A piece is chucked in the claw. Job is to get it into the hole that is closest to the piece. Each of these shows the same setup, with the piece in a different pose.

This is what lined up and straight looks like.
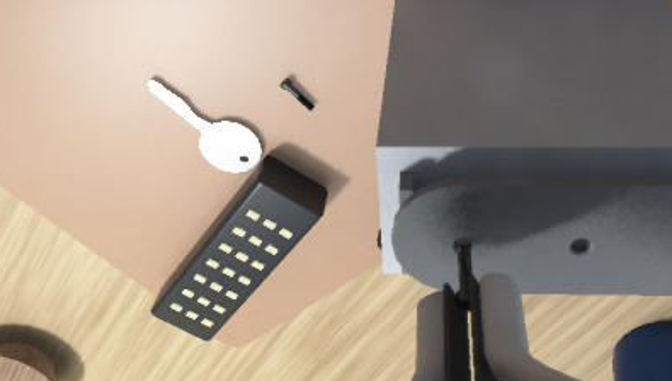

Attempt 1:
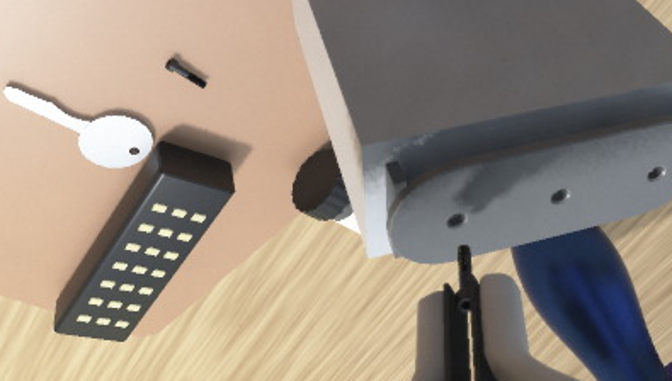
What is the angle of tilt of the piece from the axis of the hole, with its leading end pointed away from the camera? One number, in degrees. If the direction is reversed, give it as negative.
14

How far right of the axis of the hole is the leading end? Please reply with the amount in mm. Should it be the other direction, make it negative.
-1.3

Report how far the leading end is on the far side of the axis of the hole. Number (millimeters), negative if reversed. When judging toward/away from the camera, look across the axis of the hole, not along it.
0.9

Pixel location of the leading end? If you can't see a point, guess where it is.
(464, 249)

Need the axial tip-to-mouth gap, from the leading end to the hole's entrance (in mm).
7.0 mm
